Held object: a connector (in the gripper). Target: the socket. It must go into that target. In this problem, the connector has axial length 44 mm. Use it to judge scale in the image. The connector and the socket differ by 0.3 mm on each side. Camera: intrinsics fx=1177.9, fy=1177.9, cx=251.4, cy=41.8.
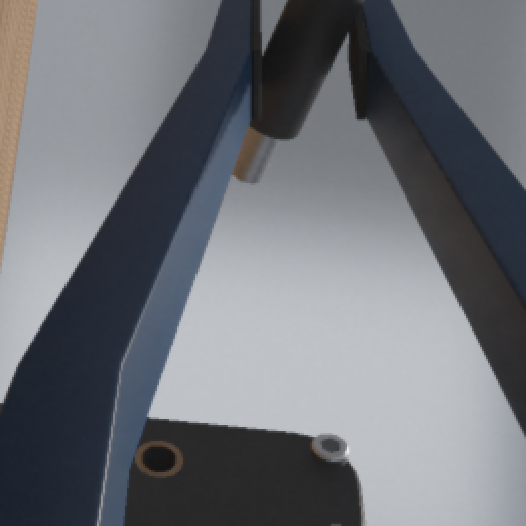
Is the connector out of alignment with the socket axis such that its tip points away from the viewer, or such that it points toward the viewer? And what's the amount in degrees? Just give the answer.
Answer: 5° away

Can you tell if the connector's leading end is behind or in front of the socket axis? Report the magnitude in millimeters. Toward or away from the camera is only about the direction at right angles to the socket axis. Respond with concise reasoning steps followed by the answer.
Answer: Tip at [243, 176], socket at [159, 458]
Gap along the axis ≈ 60.7 mm
Pushed straight in, it lands at [197, 479]
Its miss has a component of 15.3 px toward the viewer
Scale that way ≈ 4.25 px/mm
Offset = 15.3 / 4.25 = 3.6 mm
Final answer: 3.6 mm in front

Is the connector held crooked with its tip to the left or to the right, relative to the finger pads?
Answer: left

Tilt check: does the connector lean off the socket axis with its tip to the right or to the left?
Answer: left
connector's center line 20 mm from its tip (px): [292, 70]
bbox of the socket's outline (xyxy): [141, 446, 176, 472]
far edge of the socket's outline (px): [161, 446]
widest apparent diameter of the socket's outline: 35 px
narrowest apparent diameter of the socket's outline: 26 px
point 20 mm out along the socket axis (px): [171, 367]
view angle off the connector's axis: 57°
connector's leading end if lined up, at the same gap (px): [199, 158]
